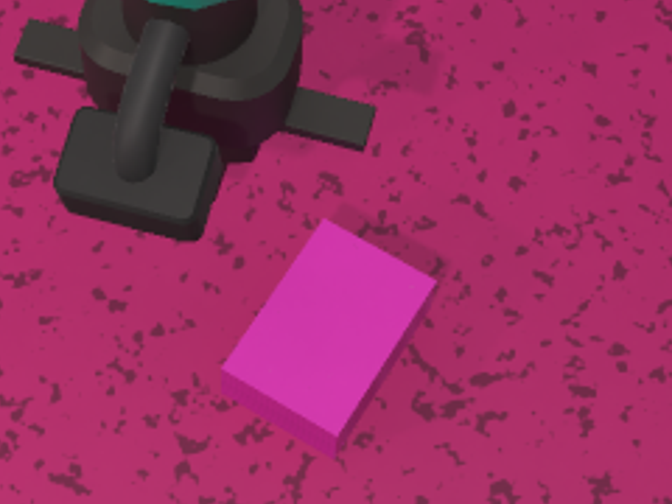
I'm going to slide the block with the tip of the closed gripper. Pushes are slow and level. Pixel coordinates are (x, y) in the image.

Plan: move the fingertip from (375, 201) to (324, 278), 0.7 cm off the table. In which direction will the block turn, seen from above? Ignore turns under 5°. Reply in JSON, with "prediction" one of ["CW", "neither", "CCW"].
{"prediction": "CCW"}
